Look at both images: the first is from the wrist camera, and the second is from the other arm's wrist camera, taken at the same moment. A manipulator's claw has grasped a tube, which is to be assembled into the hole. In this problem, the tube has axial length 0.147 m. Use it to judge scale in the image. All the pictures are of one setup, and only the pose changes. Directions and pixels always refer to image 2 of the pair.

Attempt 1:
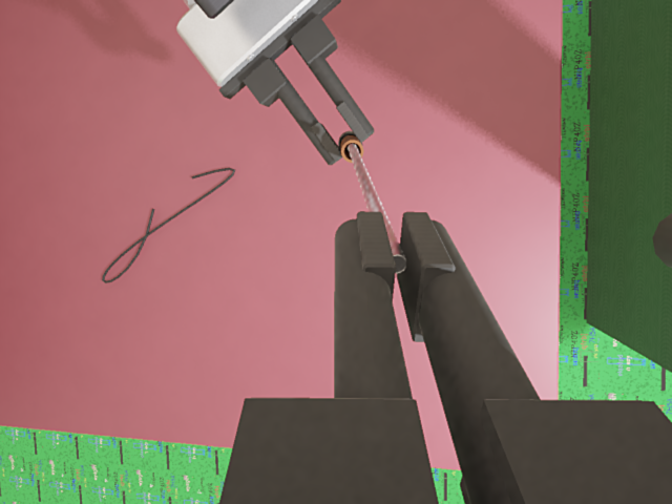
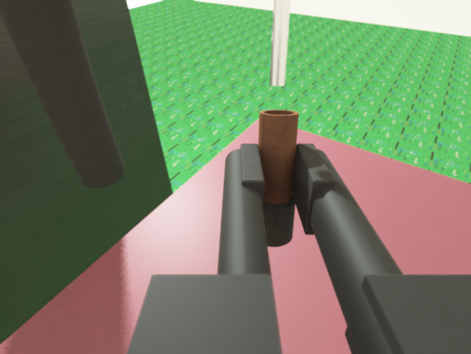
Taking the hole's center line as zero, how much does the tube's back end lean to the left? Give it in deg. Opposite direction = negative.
0
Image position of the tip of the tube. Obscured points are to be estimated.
[277, 85]
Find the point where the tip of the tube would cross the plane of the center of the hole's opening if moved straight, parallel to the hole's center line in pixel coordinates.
[275, 113]

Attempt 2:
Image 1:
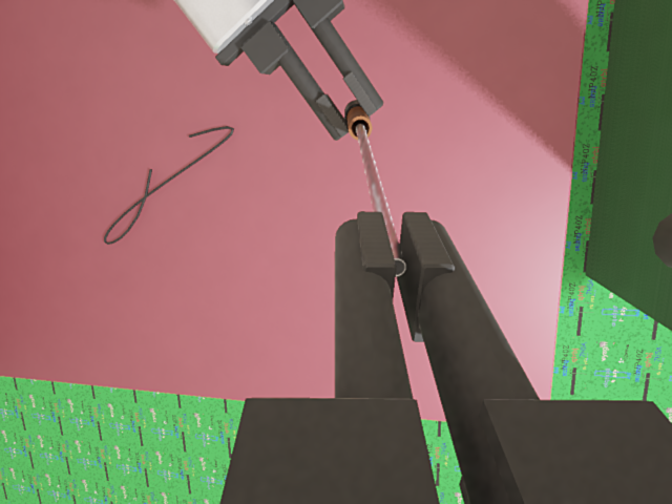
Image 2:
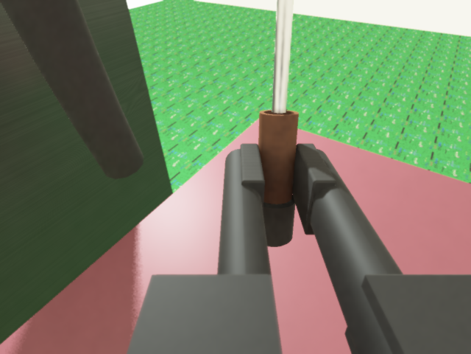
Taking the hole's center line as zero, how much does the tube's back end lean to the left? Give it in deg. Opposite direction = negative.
0
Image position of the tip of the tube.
[278, 112]
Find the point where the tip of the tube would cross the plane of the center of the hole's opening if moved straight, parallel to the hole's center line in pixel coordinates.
[278, 112]

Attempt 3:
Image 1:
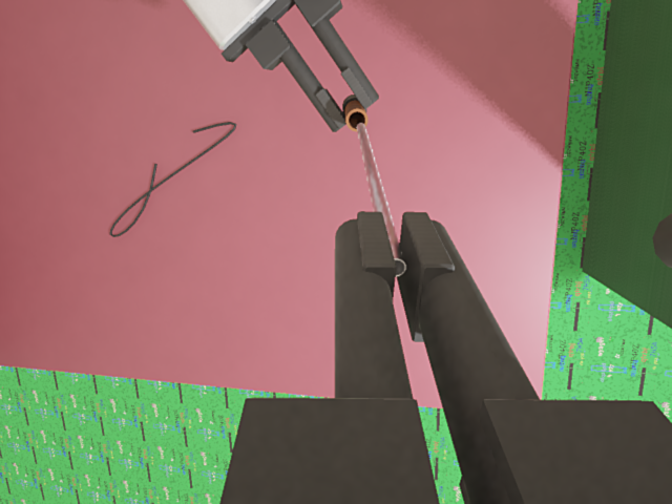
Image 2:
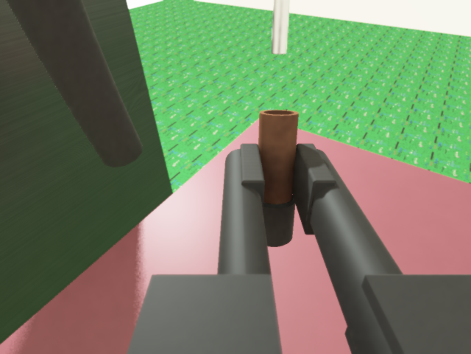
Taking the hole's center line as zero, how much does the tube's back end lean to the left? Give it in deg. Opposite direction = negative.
0
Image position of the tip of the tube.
[278, 53]
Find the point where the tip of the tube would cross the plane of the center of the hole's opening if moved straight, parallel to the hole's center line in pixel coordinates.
[275, 112]

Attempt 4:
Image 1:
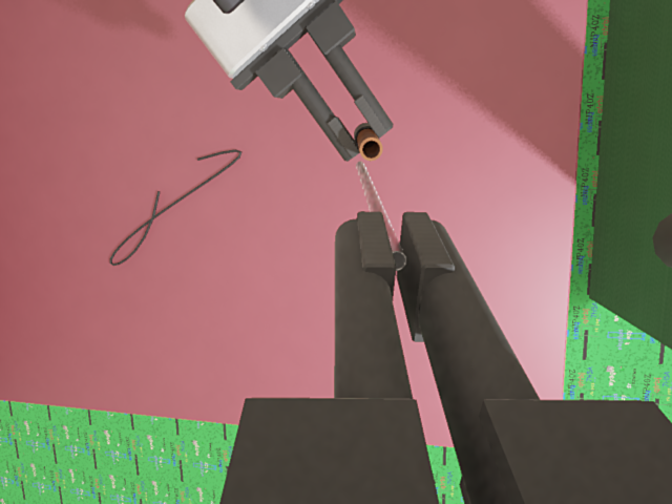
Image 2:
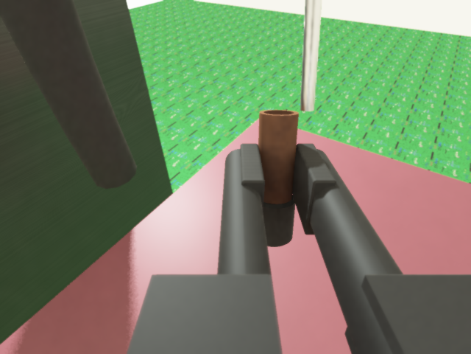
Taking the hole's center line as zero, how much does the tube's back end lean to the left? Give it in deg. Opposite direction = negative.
2
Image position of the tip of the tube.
[307, 109]
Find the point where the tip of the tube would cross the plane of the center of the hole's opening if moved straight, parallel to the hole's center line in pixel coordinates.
[306, 110]

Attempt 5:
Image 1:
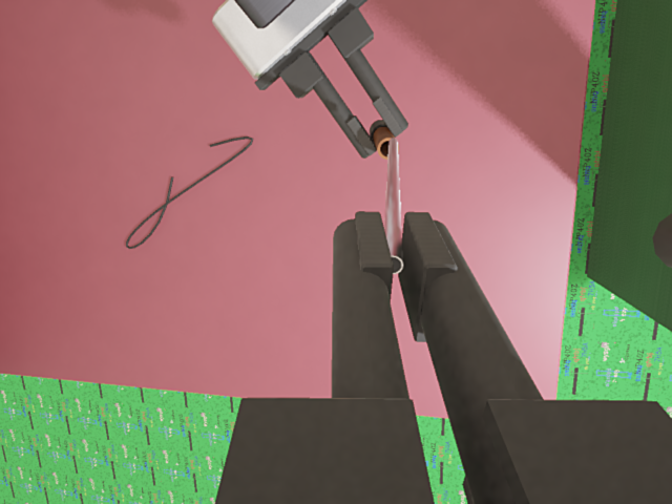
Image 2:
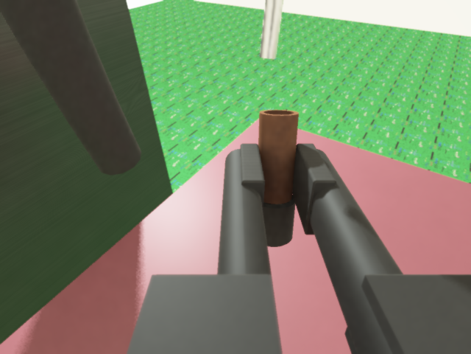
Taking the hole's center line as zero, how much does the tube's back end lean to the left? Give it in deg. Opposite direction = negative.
-5
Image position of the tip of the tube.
[267, 57]
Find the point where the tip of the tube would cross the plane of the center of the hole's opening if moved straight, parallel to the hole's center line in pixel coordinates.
[265, 115]

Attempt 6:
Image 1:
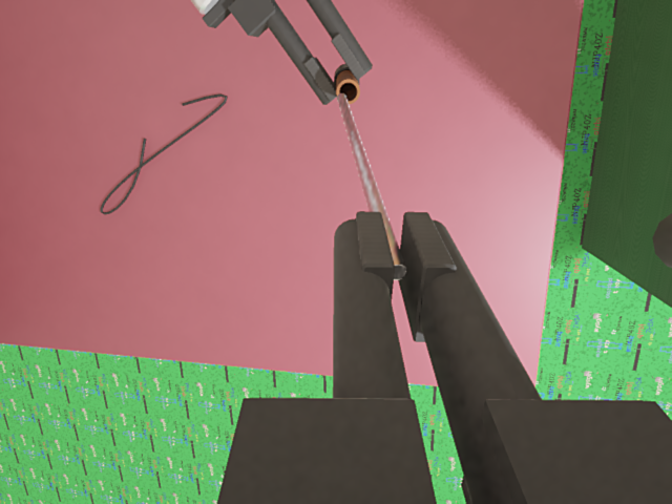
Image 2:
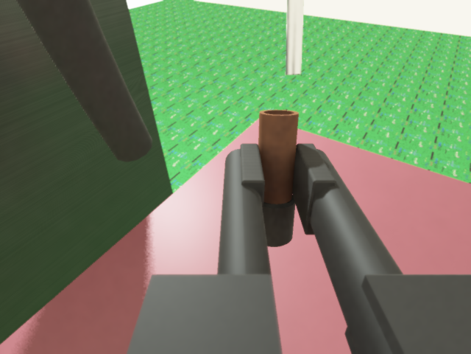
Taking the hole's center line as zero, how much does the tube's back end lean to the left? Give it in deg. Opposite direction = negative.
2
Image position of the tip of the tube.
[293, 74]
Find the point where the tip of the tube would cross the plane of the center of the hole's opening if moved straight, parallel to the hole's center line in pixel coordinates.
[290, 113]
